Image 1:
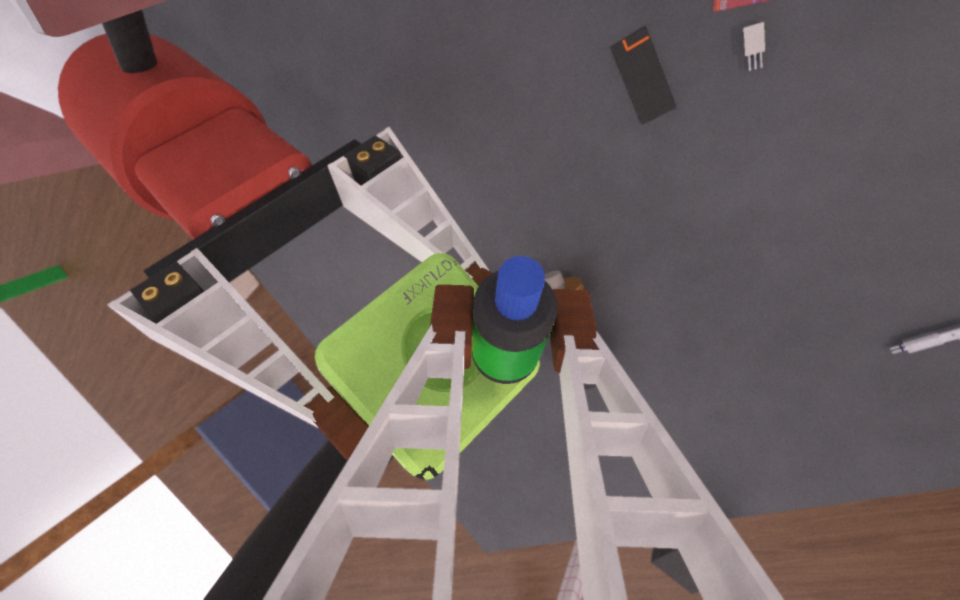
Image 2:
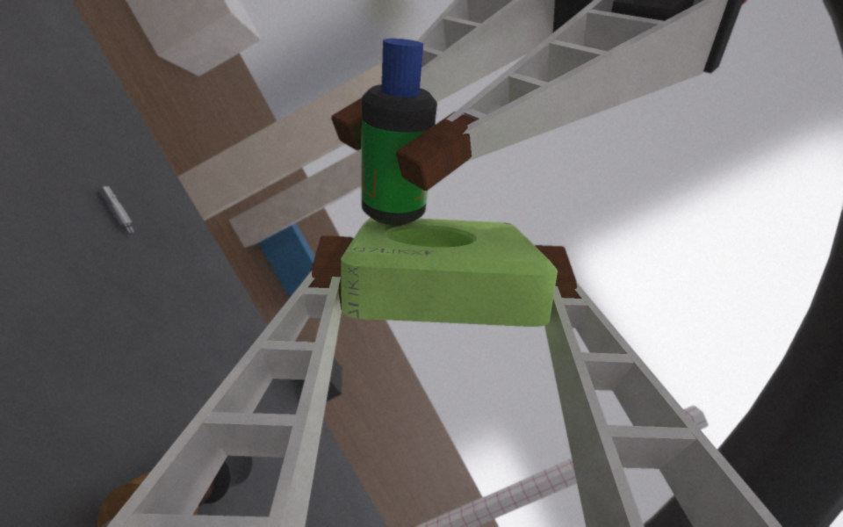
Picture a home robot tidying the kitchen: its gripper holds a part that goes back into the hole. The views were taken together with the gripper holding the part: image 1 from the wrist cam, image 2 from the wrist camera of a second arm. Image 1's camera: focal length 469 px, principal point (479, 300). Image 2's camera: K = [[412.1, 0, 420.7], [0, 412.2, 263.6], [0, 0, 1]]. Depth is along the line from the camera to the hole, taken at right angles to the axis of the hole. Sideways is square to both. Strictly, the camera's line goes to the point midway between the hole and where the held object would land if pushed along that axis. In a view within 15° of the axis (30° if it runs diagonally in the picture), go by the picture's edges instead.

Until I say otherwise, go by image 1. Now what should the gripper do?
Tilt the part's back end 18° toward the bottom of the picture and 7° further from the camera, pivoting on its leading end. Shift the part 10.1 mm toward the top of the picture and 15.1 mm nearer to the camera. Then push it straight in.
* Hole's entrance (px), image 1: (445, 347)
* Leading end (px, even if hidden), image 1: (505, 353)
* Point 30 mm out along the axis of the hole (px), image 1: (471, 329)
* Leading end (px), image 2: (393, 211)
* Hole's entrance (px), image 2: (430, 234)
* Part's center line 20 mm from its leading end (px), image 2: (396, 152)
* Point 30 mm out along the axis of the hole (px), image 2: (437, 127)
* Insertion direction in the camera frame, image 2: [-0.05, 0.95, 0.30]
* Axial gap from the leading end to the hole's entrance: 3.7 mm
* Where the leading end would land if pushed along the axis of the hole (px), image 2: (393, 223)
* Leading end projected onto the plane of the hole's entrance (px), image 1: (501, 355)
